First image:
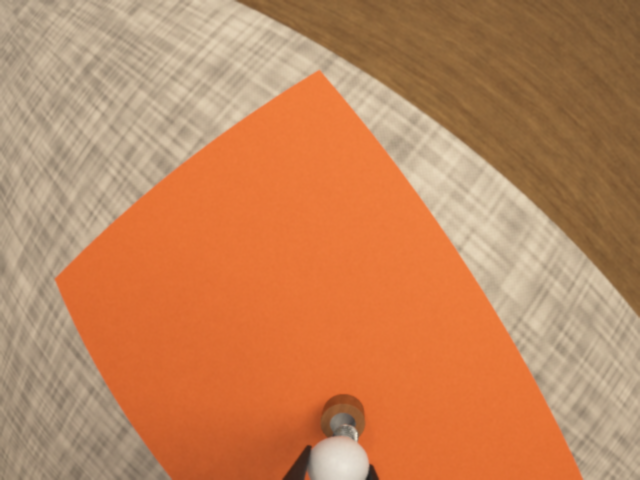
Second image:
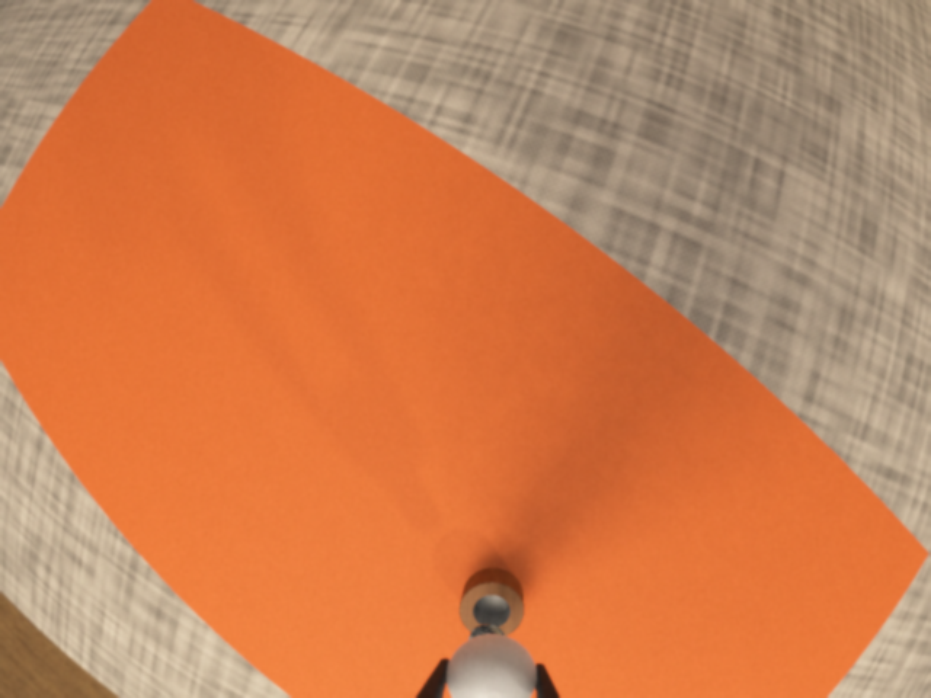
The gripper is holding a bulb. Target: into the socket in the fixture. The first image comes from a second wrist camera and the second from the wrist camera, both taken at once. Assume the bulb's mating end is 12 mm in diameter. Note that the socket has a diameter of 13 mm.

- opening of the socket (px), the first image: (342, 424)
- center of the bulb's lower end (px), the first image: (346, 434)
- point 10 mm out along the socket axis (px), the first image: (342, 432)
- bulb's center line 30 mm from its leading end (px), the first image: (336, 470)
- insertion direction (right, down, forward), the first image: [0.07, 0.07, 0.99]
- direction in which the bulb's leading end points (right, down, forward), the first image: [0.18, 0.03, 0.98]
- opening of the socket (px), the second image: (491, 611)
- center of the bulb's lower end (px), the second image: (486, 639)
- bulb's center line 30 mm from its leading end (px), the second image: (492, 681)
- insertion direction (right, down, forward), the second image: [0.07, 0.07, 0.99]
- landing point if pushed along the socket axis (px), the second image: (488, 618)
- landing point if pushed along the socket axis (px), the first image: (346, 420)
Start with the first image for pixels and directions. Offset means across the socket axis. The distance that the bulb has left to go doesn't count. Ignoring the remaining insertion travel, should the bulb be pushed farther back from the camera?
Yes.
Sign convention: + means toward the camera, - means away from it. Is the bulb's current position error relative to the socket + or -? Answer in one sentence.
The error is +.
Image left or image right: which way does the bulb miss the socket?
Image right
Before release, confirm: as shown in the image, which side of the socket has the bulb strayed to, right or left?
Right
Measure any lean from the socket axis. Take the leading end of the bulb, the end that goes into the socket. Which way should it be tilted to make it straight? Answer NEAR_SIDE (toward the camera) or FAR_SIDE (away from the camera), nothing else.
FAR_SIDE
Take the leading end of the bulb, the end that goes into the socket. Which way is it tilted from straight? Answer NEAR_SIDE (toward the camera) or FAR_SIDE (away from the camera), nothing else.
NEAR_SIDE
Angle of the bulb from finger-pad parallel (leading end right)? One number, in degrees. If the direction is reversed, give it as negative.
5
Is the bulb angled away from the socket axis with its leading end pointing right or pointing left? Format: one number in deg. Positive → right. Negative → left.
6
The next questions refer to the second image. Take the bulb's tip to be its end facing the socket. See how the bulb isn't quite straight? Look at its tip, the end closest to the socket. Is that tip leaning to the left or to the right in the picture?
Left
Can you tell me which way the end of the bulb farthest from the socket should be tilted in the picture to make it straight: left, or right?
Left
